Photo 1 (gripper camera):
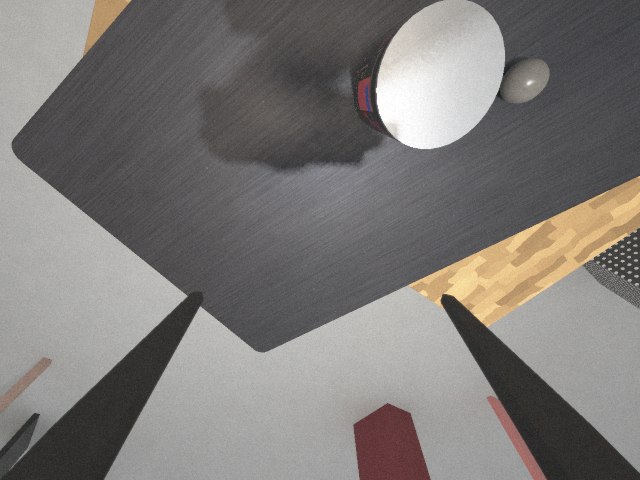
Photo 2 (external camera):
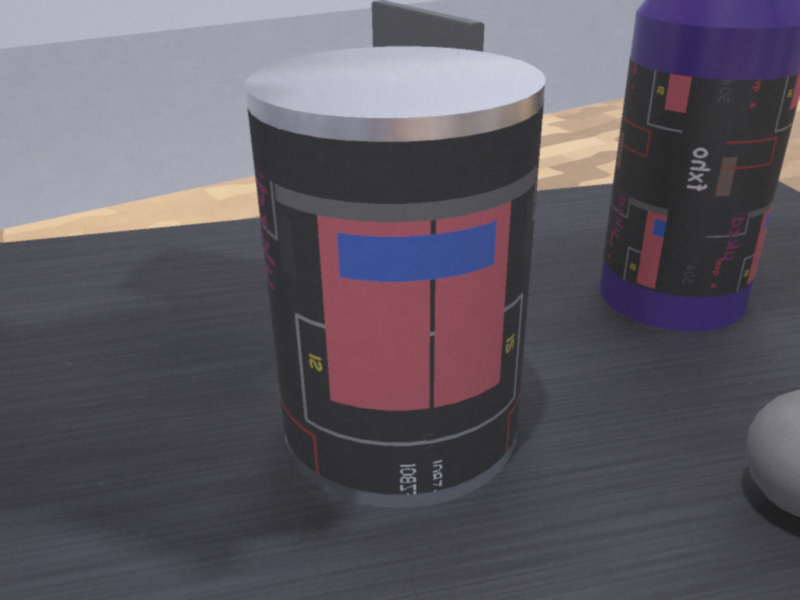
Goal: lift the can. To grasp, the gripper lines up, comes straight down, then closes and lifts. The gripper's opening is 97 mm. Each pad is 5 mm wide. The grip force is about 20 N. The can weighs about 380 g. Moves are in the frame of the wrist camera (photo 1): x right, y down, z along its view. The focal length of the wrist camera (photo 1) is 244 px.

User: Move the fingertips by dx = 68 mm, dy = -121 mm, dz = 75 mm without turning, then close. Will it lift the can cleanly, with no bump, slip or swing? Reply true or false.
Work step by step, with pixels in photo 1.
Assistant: Open fingertips: (349, 100) and (484, 104)
Their height above the table: 82 mm
Way in: clear.
The fingers overlap it by 28 mm from their tips.
Width at the pads: 71 mm
Once gripped, the pads press on it about 10° from head-on.
Weight: about 380 g
Center of mass: (408, 88), 10 mm horizontally from the middle of where it's gripped
The pads can hold that.
Answer: true

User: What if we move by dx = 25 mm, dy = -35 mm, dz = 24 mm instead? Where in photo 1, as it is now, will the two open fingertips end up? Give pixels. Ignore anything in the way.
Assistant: (276, 214) and (467, 218)
